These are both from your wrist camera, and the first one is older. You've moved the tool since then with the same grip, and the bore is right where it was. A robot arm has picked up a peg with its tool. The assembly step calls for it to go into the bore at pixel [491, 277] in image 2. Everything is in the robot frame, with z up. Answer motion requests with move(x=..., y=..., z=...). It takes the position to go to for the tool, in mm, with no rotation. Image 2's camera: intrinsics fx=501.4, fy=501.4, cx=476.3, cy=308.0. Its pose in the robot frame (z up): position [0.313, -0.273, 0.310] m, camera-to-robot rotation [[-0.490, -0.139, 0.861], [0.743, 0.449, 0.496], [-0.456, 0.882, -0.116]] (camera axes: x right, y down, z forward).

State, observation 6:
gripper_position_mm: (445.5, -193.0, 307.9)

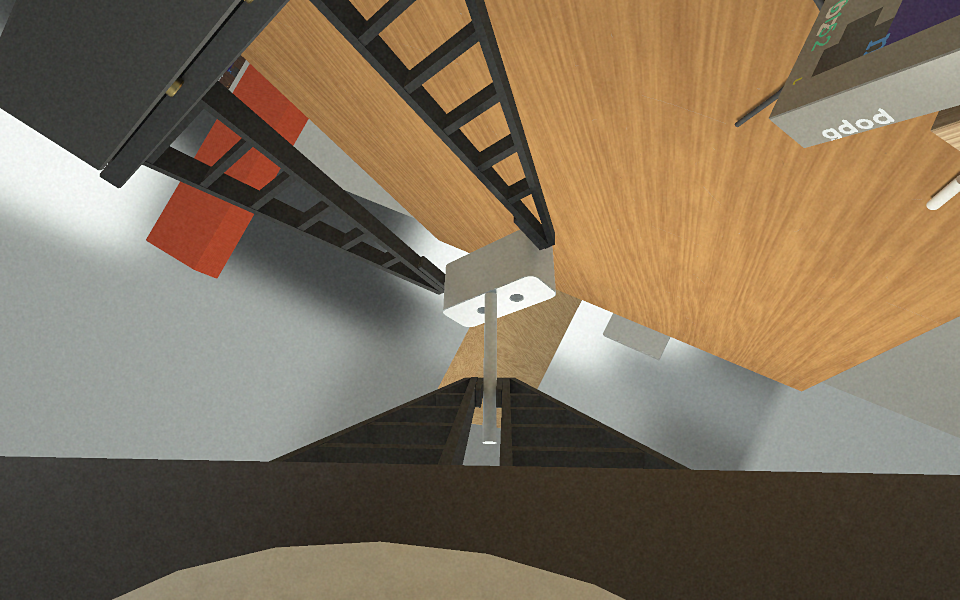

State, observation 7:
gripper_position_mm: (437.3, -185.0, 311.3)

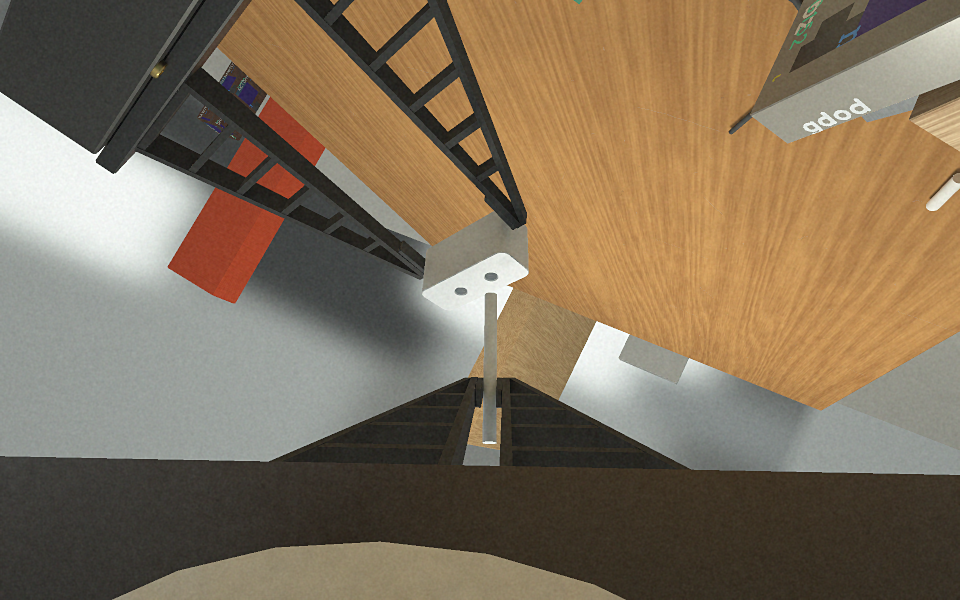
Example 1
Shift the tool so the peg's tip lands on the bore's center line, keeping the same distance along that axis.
move(x=438.6, y=-183.6, z=312.1)
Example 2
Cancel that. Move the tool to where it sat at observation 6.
move(x=445.5, y=-193.0, z=307.9)
